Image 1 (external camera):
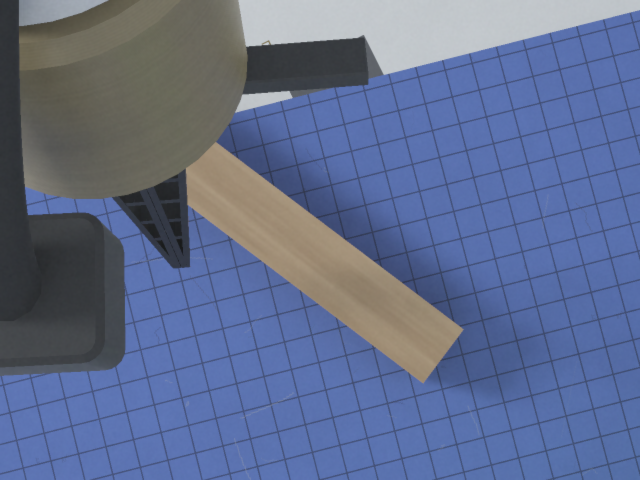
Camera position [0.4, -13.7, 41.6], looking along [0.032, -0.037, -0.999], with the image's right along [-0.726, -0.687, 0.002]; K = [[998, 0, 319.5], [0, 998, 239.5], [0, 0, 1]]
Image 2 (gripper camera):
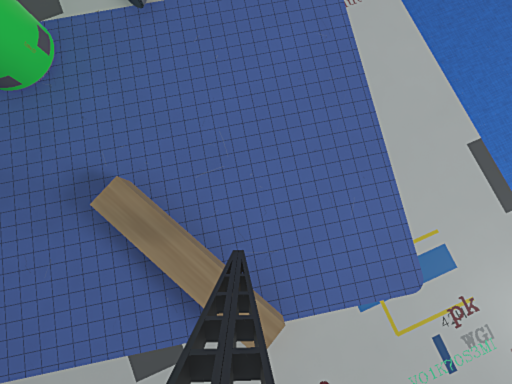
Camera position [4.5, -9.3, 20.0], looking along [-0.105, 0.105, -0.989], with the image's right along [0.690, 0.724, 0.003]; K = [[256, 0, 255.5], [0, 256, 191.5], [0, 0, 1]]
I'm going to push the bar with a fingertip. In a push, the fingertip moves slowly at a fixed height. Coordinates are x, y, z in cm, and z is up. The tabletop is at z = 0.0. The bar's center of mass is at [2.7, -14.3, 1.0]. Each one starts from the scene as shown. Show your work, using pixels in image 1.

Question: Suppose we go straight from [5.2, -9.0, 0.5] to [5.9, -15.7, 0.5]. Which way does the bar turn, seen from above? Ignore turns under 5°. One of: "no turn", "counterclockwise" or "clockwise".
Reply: Center of mass: [287, 238]
Path: [155, 291] to [254, 161]
Looking along the push, its line passes 3.0 cm left of the center of mass.
Pushing on the left turns it clockwise.
Answer: clockwise

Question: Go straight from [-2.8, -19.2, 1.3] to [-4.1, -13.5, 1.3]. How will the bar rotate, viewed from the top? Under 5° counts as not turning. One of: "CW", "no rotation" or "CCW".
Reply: Center of mass: [287, 238]
Path: [468, 243] to [395, 369]
Looking along the push, its line passes 6.4 cm left of the center of mass.
Pushing on the left turns it clockwise.
Answer: CW

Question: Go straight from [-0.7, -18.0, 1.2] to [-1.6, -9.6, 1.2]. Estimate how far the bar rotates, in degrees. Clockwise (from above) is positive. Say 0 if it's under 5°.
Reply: Center of mass: [287, 238]
Path: [411, 228] to [284, 397]
Looking along the push, its line passes 3.8 cm left of the center of mass.
Pushing on the left turns it clockwise.
Answer: 42

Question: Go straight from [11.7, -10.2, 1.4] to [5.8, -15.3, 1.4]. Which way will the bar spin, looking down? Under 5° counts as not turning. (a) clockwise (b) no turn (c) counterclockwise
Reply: Center of mass: [287, 238]
Path: [56, 159] to [249, 167]
Looking along the push, its line passes 2.8 cm left of the center of mass.
Pushing on the left turns it clockwise.
Answer: a
